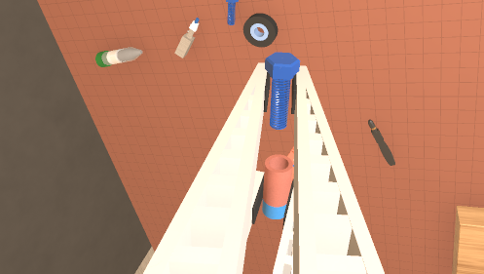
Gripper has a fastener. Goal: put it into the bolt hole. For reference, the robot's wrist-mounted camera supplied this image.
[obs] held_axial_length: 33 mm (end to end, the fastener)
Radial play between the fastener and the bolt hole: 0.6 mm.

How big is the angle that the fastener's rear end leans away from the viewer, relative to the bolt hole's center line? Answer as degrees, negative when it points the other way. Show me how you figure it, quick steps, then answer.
If it were straight, the fastener would be seen about 58° from end-on
It's seen about 54° from end-on
Its rear end leans 58 - 54 = 4° toward the viewer, so its tip points away from the viewer
So: -4
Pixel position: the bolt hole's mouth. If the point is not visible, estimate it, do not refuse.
(278, 163)
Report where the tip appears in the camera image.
(278, 124)
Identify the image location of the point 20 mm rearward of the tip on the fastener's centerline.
(280, 85)
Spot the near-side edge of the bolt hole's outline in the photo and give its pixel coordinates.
(278, 169)
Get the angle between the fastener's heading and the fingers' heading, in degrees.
90
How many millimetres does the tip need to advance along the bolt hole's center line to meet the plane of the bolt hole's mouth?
20.7 mm
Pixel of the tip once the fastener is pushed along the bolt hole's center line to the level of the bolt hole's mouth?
(275, 163)
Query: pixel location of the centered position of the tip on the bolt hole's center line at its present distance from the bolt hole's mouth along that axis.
(281, 124)
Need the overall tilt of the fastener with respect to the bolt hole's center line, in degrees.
4
